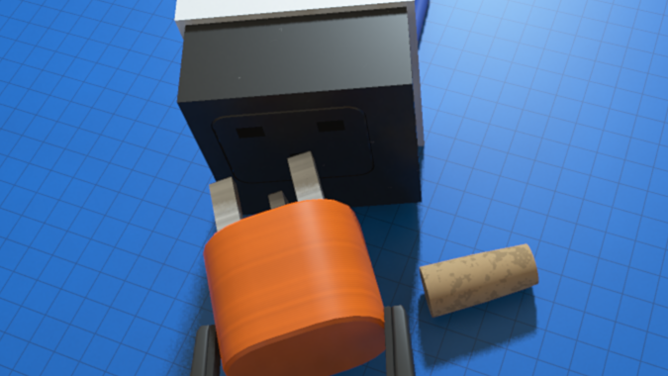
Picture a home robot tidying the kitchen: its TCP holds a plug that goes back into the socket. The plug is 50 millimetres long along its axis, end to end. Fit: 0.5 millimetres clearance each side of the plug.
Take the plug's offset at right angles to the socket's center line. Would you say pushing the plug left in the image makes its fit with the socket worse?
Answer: Yes
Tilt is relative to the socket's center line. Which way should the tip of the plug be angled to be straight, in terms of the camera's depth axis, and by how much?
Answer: Toward the camera, 2.1°
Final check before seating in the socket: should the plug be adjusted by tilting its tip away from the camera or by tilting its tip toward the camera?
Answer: It should be adjusted by tilting its tip 2.1° toward the camera.
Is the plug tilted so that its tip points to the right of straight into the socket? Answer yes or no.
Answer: no
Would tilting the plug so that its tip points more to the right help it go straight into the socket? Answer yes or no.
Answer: yes
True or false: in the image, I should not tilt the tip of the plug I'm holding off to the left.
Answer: True
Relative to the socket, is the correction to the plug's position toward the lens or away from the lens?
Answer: Toward the lens
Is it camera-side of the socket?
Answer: No.
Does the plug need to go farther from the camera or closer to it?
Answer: Closer to the camera, by 3.4 mm.
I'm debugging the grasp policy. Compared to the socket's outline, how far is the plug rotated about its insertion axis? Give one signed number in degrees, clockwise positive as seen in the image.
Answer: -5.5°
